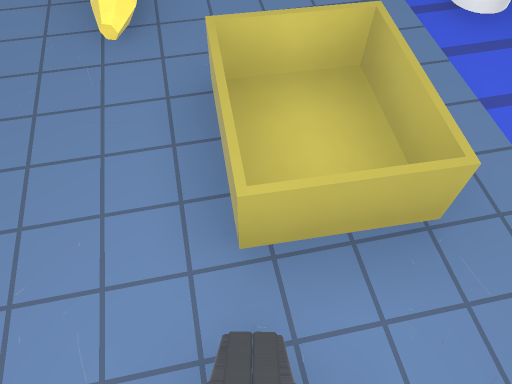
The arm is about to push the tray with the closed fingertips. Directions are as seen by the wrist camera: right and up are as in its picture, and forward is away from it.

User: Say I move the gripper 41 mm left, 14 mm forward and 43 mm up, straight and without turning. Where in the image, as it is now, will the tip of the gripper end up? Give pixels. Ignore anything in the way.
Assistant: [147, 220]

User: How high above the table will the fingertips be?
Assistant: 19 mm

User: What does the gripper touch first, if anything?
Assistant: Nothing
